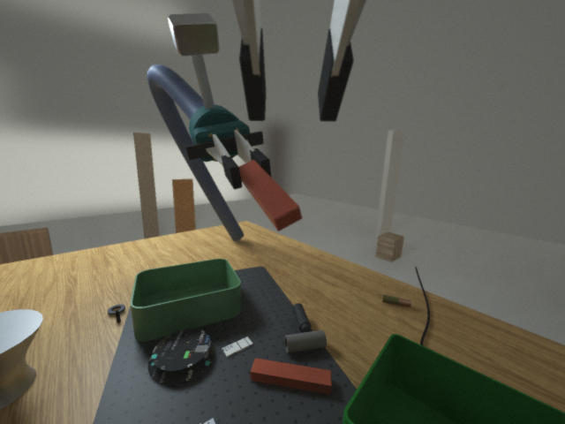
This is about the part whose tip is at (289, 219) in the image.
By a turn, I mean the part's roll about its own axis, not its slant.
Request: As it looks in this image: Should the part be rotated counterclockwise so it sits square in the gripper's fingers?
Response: no
